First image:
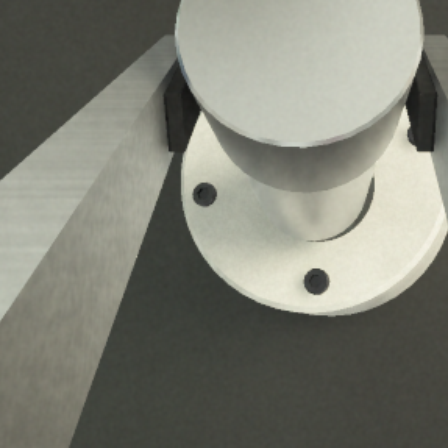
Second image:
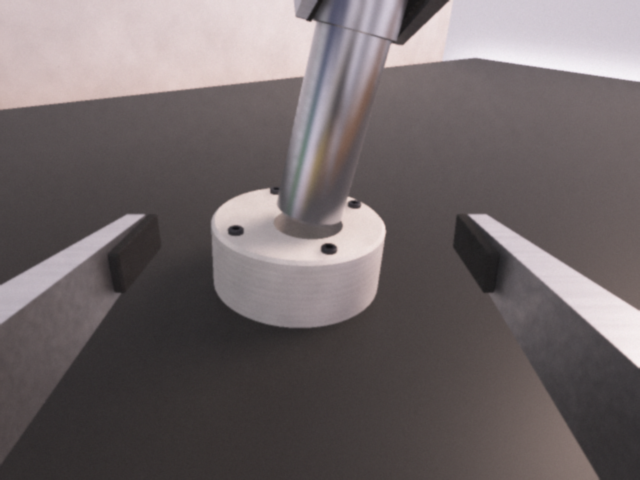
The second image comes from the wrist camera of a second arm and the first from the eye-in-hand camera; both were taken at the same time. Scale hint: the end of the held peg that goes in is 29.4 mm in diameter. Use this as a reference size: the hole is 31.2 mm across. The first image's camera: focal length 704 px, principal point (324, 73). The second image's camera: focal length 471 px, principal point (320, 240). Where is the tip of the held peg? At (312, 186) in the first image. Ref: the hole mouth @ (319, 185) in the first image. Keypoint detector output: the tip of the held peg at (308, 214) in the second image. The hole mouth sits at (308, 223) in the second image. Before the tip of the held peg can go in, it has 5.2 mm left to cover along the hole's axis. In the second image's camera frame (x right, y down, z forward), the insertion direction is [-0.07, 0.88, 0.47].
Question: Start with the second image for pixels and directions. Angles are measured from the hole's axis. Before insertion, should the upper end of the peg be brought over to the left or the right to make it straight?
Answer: left
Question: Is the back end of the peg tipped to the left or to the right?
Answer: right
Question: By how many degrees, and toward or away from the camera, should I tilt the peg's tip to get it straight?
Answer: 4 degrees, away from the camera.
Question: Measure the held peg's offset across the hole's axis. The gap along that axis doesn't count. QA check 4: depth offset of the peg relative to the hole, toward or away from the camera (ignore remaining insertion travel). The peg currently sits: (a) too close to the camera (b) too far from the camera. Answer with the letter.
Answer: a
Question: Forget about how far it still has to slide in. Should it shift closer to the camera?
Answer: No
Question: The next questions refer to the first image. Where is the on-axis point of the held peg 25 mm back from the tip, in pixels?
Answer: (310, 165)
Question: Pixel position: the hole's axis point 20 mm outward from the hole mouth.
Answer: (304, 169)
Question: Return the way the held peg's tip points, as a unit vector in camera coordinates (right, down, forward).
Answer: [0.00, 0.35, 0.94]
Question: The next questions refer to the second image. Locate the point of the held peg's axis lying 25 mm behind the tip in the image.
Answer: (321, 159)
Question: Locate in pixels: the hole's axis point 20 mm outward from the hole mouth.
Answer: (311, 181)
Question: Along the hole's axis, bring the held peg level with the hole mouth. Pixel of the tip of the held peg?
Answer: (307, 224)
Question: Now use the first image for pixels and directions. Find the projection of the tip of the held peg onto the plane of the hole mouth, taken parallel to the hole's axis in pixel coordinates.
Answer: (316, 190)
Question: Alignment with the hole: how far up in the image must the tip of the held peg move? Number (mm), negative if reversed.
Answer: 1.4
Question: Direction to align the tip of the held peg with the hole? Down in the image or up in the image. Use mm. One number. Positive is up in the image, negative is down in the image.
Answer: 1.4
